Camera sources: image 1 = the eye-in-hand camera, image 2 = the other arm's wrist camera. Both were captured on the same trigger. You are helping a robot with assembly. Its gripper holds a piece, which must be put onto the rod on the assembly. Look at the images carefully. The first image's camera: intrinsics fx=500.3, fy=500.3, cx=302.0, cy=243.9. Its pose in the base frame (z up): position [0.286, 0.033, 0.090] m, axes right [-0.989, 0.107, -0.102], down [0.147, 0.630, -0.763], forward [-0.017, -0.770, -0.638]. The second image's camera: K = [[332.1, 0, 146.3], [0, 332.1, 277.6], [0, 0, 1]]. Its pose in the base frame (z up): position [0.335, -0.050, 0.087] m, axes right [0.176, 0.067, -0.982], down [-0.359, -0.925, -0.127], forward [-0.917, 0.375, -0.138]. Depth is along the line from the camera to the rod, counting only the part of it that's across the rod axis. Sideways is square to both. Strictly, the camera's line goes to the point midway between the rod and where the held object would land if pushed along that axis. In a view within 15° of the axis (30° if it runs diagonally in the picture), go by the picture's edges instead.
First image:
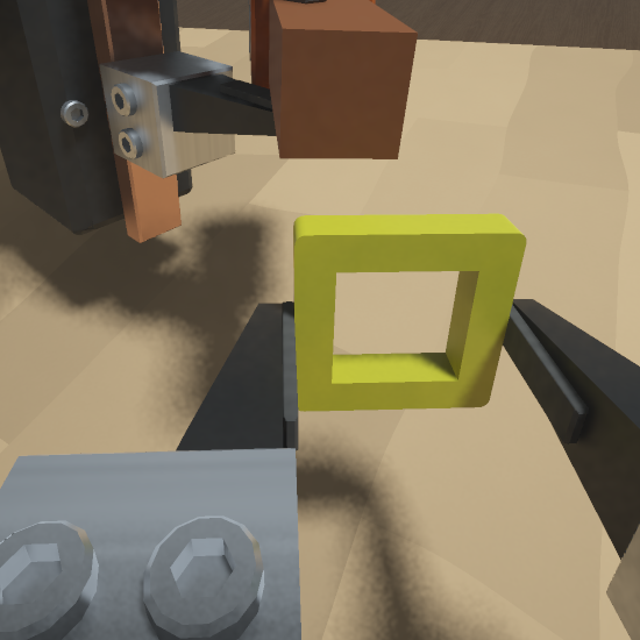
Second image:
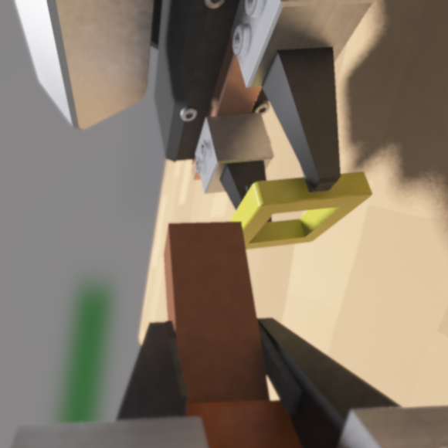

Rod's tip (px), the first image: (344, 99)
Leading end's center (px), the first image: (392, 304)
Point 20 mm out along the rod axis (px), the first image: (391, 183)
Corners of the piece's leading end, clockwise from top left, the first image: (293, 214), (508, 212), (473, 377), (293, 381)
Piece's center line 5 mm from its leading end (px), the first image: (400, 329)
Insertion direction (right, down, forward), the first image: [-0.10, -0.54, 0.83]
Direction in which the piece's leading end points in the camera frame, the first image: [-0.04, -0.45, 0.89]
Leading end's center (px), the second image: (290, 226)
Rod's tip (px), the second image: (198, 239)
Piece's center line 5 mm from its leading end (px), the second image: (285, 207)
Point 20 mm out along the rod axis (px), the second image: (190, 159)
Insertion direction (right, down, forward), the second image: [0.04, 0.93, -0.36]
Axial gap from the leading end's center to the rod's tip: 6.1 mm
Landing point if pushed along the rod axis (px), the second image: (296, 250)
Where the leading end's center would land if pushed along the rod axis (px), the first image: (380, 274)
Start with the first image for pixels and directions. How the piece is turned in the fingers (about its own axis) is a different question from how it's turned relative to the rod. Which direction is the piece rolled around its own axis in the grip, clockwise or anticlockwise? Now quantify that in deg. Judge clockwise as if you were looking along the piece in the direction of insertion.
0°
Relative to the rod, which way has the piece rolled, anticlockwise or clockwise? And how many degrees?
Anticlockwise, 2°
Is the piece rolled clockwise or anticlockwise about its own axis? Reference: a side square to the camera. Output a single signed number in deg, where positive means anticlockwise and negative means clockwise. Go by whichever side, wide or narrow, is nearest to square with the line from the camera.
-21
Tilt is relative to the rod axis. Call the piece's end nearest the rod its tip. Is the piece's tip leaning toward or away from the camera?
It's leaning away from the camera.
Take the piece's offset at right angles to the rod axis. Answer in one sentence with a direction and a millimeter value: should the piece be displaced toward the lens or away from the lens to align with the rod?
It should be displaced 23.6 mm toward the lens.
